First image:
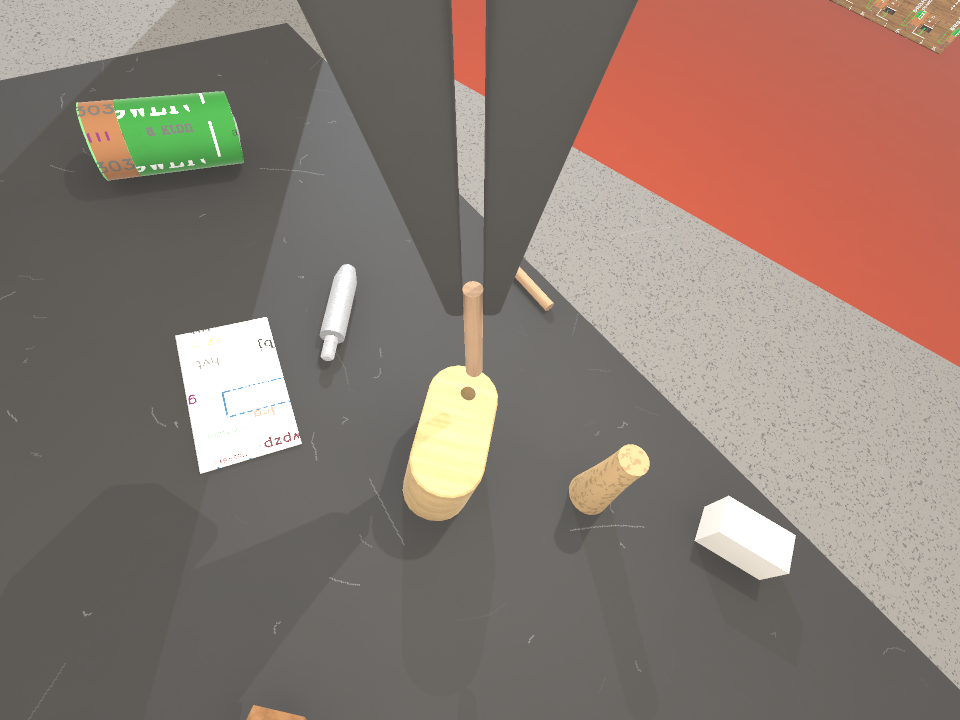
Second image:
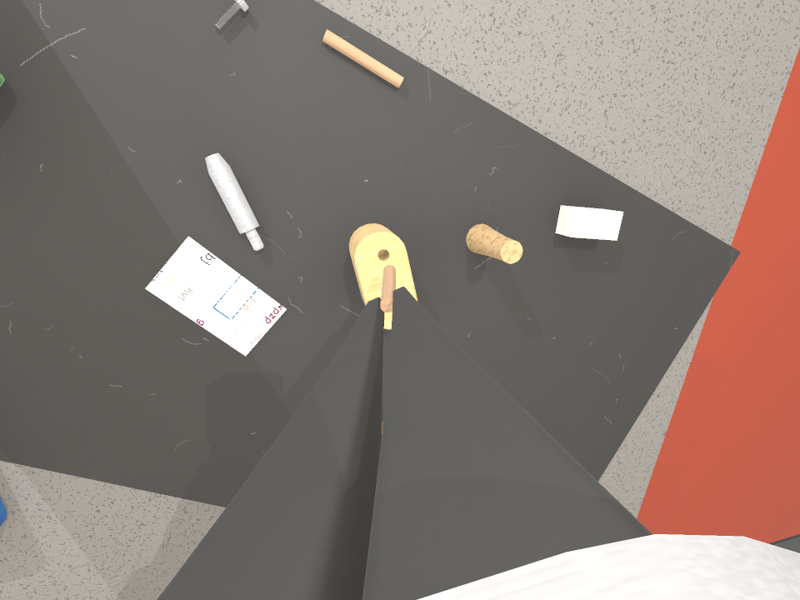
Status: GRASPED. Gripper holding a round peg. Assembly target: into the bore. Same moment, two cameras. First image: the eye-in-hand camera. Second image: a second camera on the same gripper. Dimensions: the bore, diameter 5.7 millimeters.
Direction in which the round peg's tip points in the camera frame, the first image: [0.00, 0.52, 0.85]
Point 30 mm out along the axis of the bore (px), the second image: x=395, y=268
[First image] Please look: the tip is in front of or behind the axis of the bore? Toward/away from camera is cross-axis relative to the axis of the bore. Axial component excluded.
In front
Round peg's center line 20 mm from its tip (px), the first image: x=473, y=335
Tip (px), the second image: x=389, y=270
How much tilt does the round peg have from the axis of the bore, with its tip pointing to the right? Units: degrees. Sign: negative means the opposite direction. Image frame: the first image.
11.0
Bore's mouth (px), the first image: x=468, y=393
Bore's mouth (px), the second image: x=383, y=255
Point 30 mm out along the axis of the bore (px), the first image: x=485, y=351
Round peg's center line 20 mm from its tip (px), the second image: x=388, y=285
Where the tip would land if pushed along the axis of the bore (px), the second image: x=382, y=260
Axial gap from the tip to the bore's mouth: 21.5 mm
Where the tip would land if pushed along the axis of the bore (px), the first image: x=463, y=398
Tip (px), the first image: x=474, y=369
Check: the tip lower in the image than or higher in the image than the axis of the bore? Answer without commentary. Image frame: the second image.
Lower
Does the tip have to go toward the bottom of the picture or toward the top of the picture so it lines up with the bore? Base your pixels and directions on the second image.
Up
